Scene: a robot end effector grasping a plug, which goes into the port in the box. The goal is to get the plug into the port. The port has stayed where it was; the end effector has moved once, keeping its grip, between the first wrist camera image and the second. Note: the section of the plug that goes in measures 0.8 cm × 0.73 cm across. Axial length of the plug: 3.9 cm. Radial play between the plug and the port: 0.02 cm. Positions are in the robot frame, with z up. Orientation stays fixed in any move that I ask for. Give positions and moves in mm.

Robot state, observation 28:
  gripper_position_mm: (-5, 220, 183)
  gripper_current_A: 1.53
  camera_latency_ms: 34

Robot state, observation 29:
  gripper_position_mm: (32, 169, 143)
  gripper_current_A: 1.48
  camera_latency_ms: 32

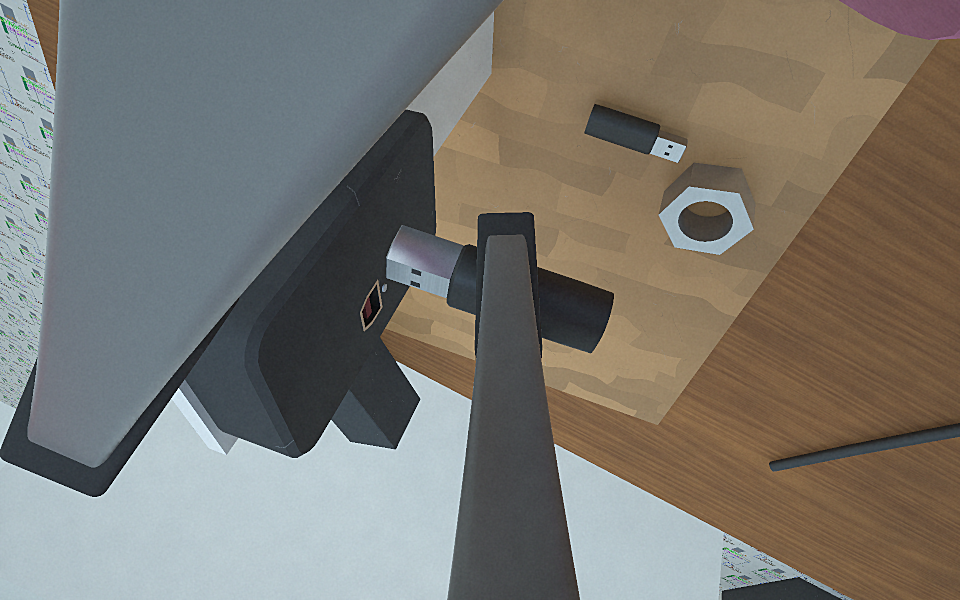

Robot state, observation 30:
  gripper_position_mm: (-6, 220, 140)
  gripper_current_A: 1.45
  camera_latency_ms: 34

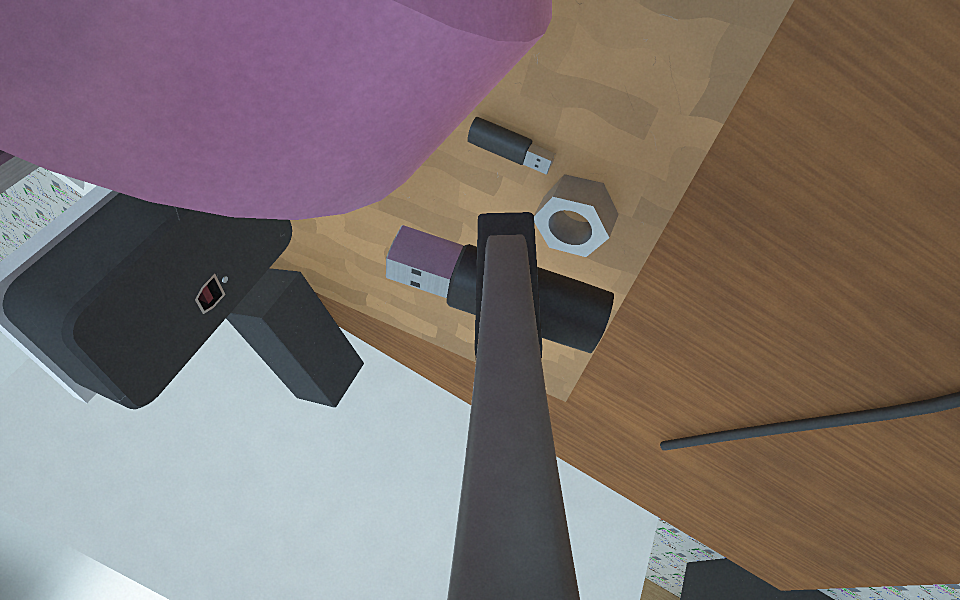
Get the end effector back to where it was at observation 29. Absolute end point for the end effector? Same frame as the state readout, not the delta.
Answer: (32, 169, 143)
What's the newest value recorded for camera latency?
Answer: 34 ms
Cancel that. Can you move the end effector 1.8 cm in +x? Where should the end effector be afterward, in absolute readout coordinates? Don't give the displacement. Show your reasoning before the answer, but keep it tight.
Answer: Now at (-6, 220, 140)
Move by (18, 0, 0)
x: -6 + 18 = 12
y: 220 + 0 = 220
z: 140 + 0 = 140
Final answer: (12, 220, 140)
